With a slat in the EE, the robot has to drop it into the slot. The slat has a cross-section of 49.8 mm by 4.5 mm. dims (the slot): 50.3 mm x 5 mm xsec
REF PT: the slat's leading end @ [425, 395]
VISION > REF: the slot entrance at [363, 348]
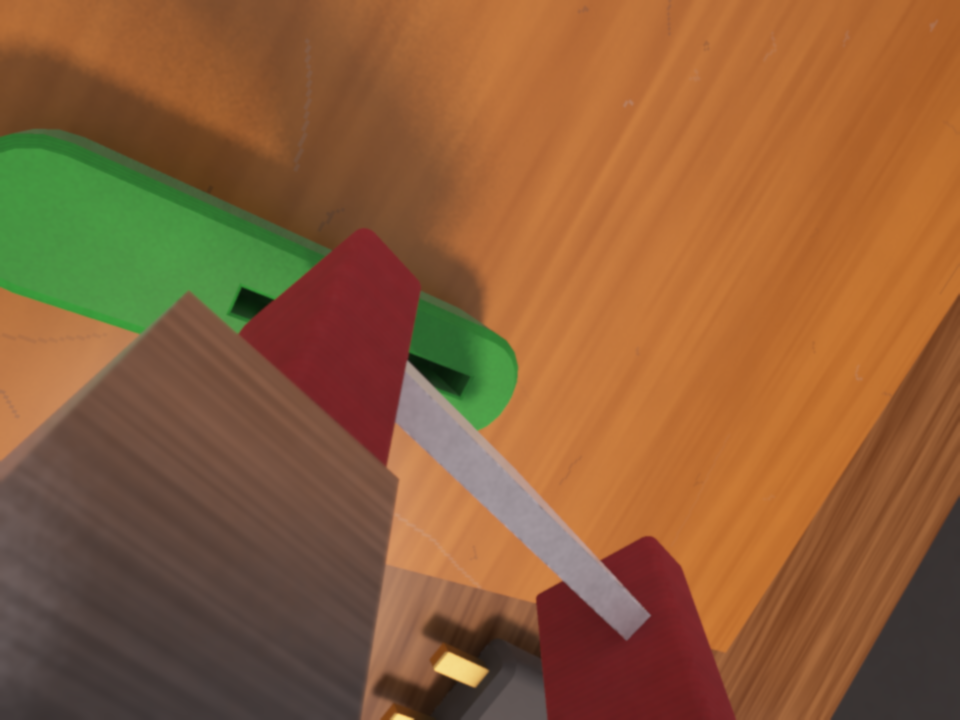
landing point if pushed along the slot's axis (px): [403, 372]
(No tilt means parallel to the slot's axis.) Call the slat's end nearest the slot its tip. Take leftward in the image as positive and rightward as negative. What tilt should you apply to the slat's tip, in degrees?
6.8°
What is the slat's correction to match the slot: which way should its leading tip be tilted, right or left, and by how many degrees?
Left, 6.8 degrees
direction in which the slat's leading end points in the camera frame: [-0.31, -0.23, 0.92]
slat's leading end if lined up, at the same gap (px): [382, 370]
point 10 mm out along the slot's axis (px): [378, 365]
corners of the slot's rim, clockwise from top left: [242, 287], [471, 377], [461, 397], [230, 313]
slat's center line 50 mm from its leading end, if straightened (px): [568, 550]
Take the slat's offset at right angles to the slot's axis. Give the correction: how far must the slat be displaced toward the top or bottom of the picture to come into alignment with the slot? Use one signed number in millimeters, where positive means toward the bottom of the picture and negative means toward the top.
-6.4 mm
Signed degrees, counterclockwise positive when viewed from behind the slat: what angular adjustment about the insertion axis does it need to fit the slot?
+21.6
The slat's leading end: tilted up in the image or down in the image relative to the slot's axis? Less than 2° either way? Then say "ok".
down
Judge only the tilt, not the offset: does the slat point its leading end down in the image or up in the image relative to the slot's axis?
down
